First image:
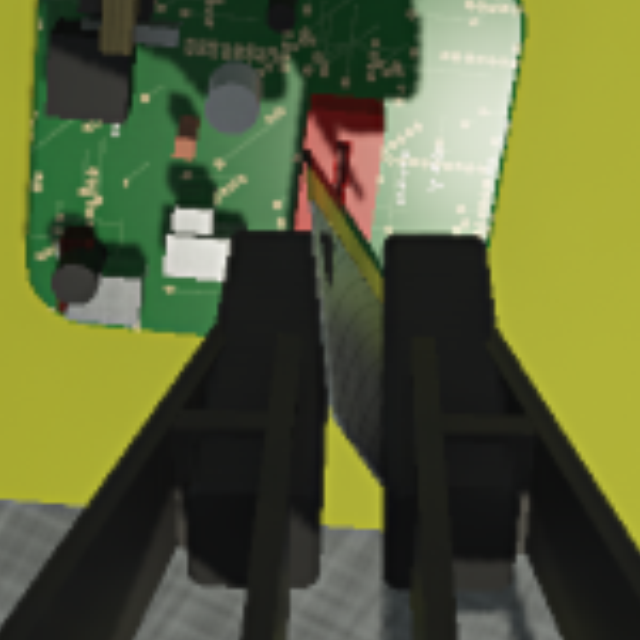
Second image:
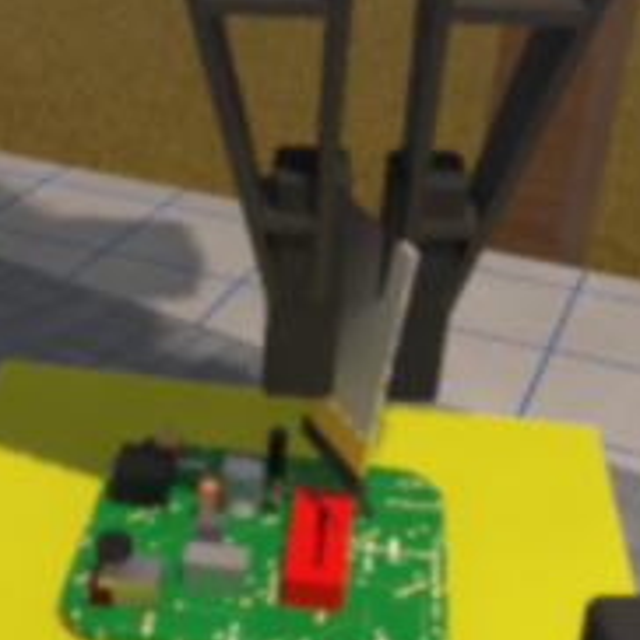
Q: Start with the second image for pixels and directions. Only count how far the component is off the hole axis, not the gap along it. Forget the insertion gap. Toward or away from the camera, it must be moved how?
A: Toward the camera
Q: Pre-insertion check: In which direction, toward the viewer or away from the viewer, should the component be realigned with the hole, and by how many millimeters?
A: Toward the viewer, 5.0 mm
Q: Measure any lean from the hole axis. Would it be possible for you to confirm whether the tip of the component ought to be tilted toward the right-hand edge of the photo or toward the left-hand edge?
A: It ought to be tilted toward the right-hand edge.
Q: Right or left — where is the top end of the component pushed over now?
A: It is pushed over to the right.
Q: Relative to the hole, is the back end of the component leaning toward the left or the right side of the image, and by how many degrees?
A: Toward the right side, 5 degrees
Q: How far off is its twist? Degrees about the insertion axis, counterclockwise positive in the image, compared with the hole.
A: +35
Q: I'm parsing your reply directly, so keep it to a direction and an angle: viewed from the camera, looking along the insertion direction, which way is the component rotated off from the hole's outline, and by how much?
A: counterclockwise 35°
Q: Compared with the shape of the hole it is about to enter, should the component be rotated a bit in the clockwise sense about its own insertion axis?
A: Yes
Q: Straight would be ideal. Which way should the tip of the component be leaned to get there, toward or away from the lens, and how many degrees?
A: Toward the lens, 6°
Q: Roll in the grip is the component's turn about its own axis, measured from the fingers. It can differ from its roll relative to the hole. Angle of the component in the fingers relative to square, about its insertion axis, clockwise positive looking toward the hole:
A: -29°
